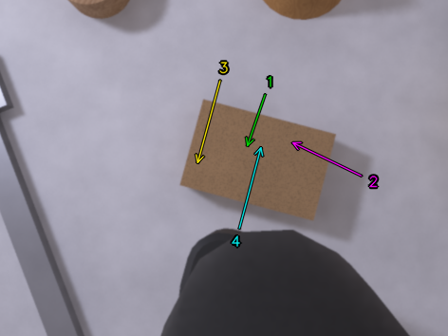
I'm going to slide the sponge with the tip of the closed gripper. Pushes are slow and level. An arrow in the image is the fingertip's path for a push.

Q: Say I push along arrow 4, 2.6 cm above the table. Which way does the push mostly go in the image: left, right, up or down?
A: up

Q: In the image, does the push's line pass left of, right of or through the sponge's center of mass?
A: Through it

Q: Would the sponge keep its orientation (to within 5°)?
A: Yes.
